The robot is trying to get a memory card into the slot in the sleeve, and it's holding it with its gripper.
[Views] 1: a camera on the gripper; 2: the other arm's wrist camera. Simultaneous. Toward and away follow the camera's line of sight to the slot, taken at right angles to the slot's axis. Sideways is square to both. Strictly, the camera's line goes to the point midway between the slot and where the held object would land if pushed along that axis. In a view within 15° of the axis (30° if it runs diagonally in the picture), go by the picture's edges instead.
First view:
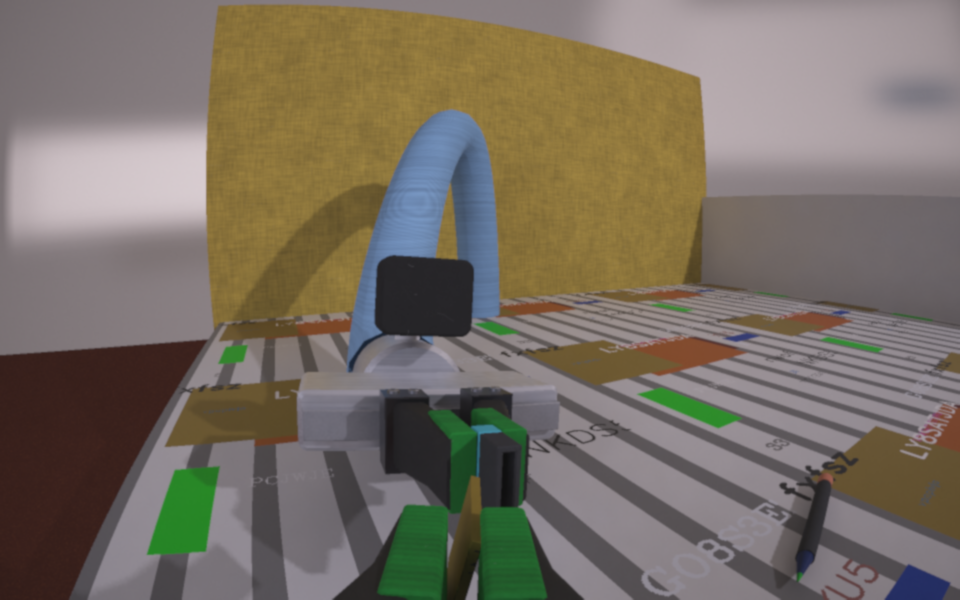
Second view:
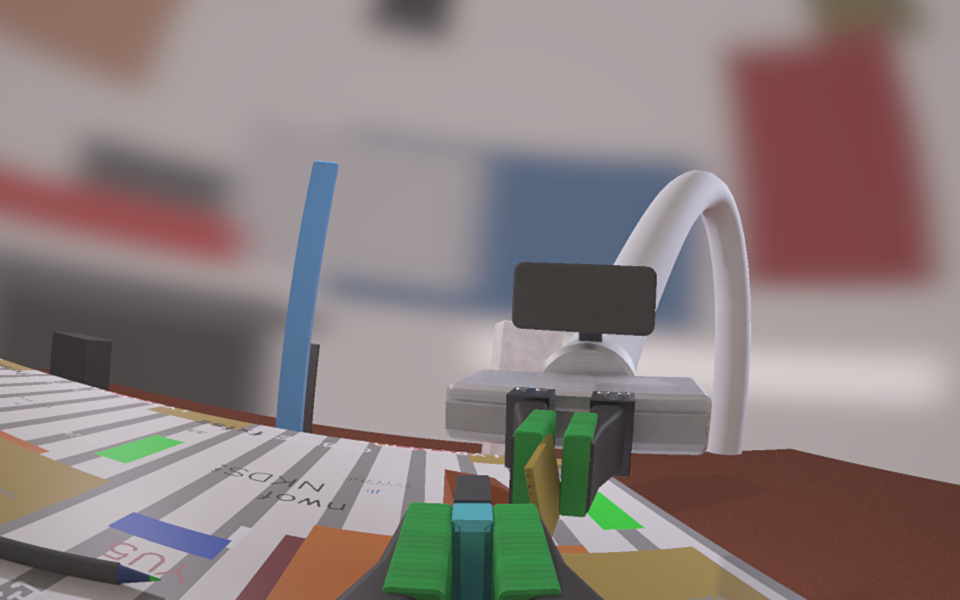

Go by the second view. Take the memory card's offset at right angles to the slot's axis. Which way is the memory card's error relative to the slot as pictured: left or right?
Right

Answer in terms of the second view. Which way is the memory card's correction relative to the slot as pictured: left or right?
Left
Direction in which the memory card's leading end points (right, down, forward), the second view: [-0.30, 0.00, -0.95]
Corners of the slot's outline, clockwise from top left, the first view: [503, 453], [515, 452], [511, 534], [499, 536]

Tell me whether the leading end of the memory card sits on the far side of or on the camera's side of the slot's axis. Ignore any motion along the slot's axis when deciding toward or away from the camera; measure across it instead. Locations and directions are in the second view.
Far side
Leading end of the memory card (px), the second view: [535, 511]
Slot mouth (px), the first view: [507, 495]
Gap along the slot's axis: 11 mm

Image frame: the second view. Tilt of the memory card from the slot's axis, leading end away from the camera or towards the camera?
Towards
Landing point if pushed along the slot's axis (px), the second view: [541, 531]
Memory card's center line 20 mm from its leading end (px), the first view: [462, 561]
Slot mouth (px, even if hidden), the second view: [472, 531]

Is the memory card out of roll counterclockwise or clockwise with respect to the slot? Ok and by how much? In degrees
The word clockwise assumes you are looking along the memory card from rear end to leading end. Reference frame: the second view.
12° clockwise
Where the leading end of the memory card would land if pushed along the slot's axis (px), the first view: [451, 502]

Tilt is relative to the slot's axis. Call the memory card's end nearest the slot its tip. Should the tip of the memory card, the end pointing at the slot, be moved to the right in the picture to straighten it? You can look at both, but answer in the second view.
Yes

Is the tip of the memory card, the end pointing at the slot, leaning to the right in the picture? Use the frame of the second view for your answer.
No
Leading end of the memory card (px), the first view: [463, 519]
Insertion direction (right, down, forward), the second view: [0.01, 0.01, -1.00]
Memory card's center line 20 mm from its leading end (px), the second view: [548, 483]

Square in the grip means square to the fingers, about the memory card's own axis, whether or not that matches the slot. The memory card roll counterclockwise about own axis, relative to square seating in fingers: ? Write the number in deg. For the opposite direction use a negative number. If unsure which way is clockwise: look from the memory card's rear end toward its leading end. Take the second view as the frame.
-12
